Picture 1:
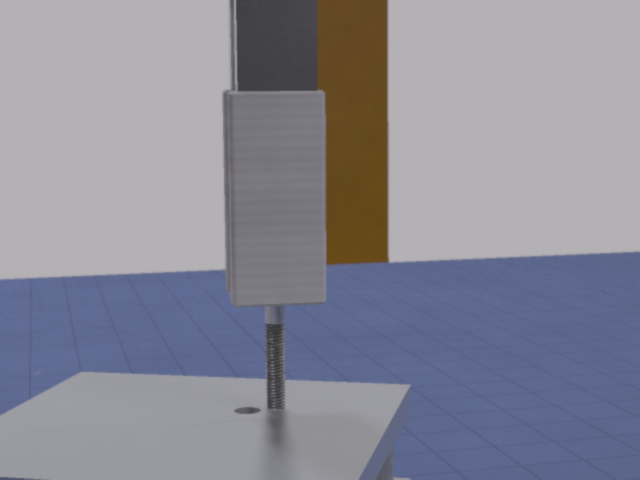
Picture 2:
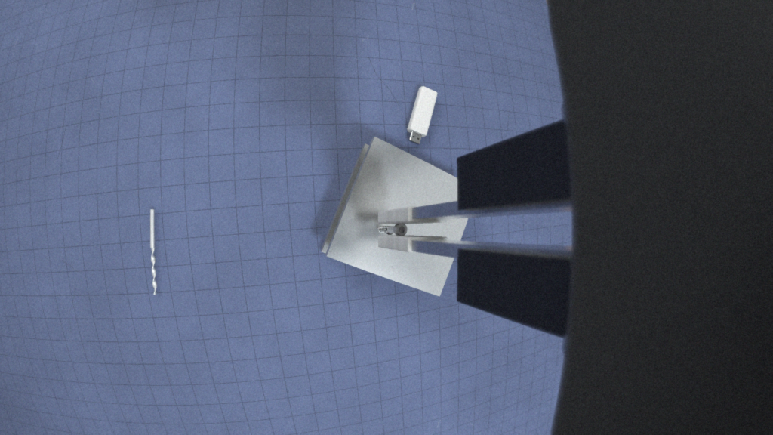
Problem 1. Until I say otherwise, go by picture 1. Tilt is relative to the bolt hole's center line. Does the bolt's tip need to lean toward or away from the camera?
It needs to lean toward the camera.
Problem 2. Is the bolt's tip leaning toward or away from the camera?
It's leaning away from the camera.
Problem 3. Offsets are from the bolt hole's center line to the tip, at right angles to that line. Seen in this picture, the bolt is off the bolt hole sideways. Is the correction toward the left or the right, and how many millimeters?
Toward the left, 6 mm
